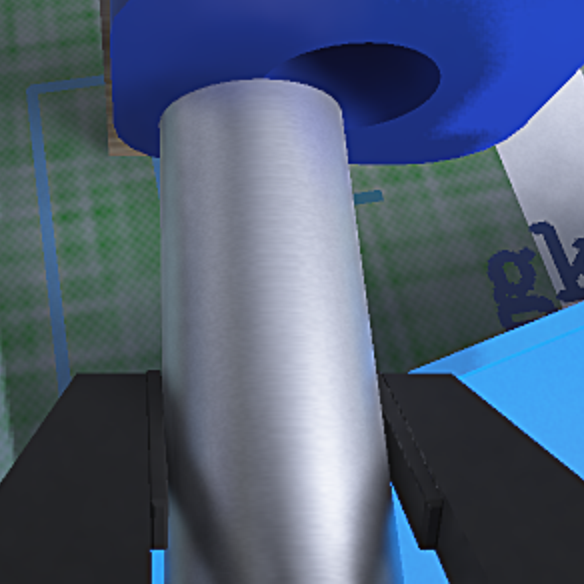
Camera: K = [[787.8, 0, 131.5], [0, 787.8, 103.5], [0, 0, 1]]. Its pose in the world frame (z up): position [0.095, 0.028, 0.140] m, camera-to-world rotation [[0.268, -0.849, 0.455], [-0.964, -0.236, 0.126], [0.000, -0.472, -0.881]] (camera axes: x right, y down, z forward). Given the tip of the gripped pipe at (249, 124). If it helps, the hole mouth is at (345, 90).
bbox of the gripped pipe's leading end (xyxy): [160, 79, 341, 160]
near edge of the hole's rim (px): (346, 43)
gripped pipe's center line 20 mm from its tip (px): (261, 295)
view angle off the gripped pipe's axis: 64°
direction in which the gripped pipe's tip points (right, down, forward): [0.01, -0.88, 0.47]
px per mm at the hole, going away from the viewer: 4.0
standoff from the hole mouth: 4.8 mm
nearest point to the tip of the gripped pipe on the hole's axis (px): (350, 126)
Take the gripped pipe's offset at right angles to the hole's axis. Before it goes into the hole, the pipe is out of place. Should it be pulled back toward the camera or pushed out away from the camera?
Pushed out
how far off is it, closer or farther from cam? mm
closer, 3.1 mm
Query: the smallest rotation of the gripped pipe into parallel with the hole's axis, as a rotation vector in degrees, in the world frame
[0, 0, 0]
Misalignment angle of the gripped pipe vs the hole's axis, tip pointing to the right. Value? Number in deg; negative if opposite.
0
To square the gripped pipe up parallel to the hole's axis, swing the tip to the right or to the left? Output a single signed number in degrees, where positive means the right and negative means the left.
0
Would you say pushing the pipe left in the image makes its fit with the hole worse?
Yes
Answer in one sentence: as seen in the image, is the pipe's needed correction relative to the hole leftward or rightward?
Its needed correction is rightward.
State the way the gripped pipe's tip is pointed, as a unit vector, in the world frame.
[0.97, 0.26, 0.00]
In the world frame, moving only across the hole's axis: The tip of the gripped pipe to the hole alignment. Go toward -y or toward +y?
-y
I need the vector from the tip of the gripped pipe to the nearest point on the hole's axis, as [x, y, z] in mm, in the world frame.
[3.1, -11.5, -0.4]
